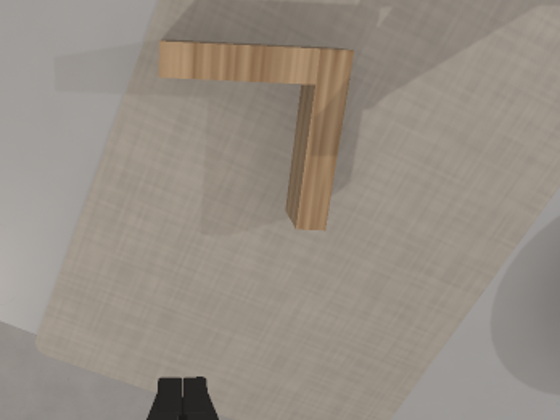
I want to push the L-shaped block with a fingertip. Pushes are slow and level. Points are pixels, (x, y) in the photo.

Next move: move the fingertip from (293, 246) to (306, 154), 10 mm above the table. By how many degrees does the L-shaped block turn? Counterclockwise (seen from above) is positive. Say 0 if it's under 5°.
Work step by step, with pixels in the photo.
In the photo, it goes mostly up.
The center of mass is at (280, 104).
The push's line passes right of the center of mass.
Pushing up, right of the center of mass, turns it counterclockwise.
Answer: 11
